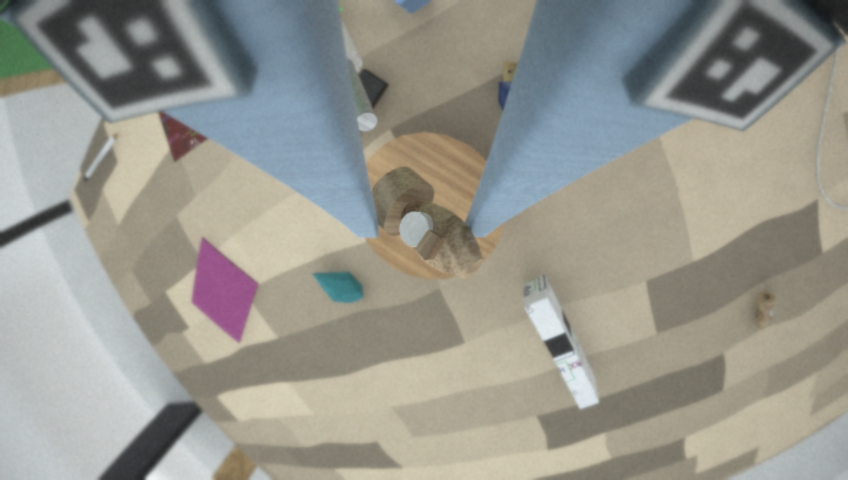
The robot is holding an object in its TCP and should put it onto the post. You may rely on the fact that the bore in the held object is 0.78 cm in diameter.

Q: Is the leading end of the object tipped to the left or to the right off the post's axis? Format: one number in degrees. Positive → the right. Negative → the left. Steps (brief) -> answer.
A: Leading end at (391, 192)
30 mm back along its center line: (469, 264)
If it were straight, that would be at (425, 284)
The difference has a component of 49.2 px to the right
At about 4.3 px/mm, that's 49.2 / 4.3 = 11.4 mm
Its back end leans asin(11.4 / 30) = 22° that way, so its leading end points to the left
So: -22
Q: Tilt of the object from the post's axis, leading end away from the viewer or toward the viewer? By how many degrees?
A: Toward, 7 deg
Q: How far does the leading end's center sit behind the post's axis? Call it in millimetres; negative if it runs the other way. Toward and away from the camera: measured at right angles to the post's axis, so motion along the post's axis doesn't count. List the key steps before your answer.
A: Leading end at (391, 192), post at (366, 122)
Gap along the axis ≈ 31.7 mm
Pushed straight on, it lands at (367, 129)
Its miss has a component of 7.0 px away from the viewer
Scale that way ≈ 2.4 px/mm
Offset = 7.0 / 2.4 = 2.9 mm
So: 2.9
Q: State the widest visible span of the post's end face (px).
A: 22 px
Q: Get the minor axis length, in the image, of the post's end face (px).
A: 17 px
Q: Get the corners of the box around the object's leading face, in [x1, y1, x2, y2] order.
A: [365, 166, 414, 218]
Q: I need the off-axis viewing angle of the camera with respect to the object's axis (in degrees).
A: 57 deg
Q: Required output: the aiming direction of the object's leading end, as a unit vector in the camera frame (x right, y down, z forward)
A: [-0.66, -0.63, 0.41]
